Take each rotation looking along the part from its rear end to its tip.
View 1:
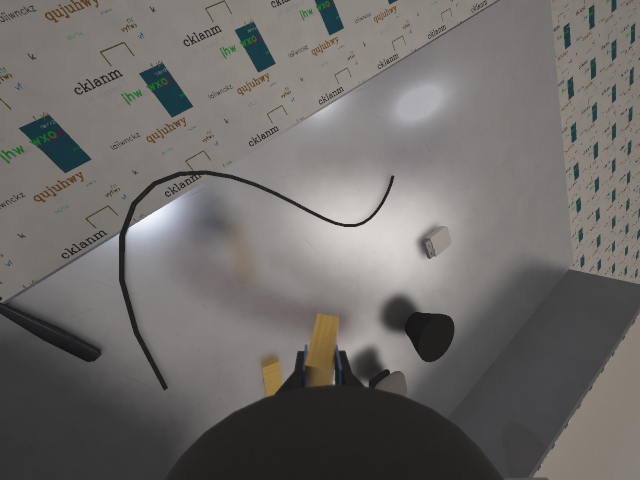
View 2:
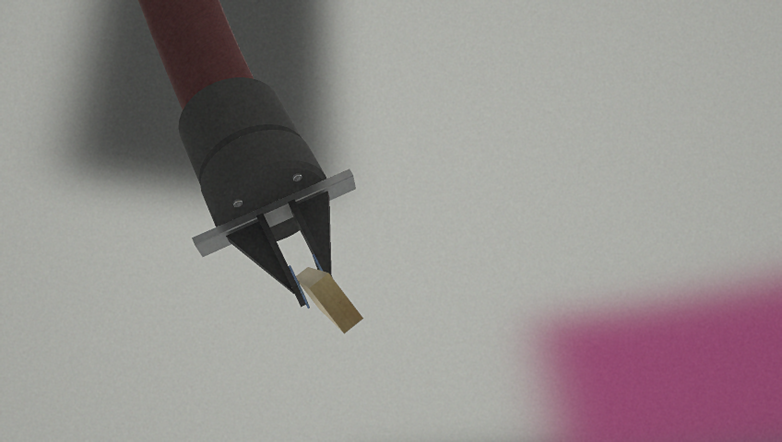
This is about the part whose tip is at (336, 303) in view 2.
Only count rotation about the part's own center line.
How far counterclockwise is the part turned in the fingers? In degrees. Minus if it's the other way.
-12.7

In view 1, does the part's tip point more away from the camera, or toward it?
Away

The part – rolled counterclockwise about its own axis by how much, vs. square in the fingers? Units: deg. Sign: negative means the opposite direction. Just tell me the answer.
-12.7
